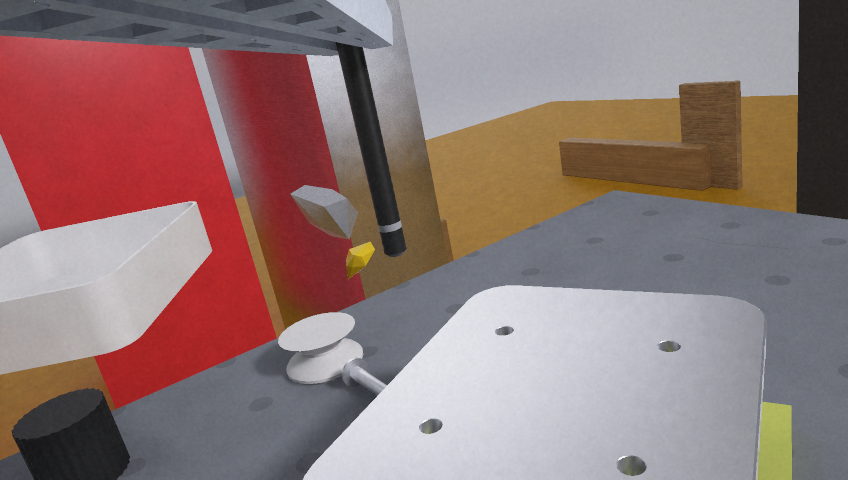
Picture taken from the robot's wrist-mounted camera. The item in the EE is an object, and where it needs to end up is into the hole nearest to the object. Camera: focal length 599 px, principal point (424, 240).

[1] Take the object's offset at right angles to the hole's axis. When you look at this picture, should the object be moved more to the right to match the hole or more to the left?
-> left
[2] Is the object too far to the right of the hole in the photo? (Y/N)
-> Y
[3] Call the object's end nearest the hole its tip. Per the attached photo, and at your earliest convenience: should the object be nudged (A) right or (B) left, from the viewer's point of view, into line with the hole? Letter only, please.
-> B
